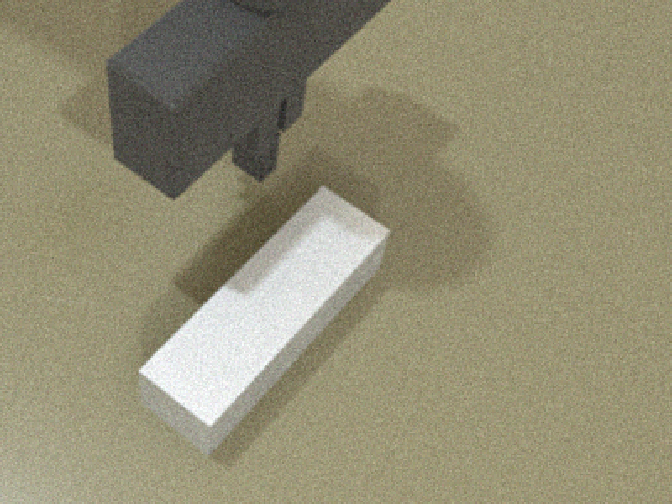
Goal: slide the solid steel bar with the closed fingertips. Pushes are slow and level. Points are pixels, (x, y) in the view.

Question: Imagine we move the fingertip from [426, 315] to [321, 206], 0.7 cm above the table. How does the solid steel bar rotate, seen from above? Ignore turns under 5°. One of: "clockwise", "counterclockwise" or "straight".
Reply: counterclockwise
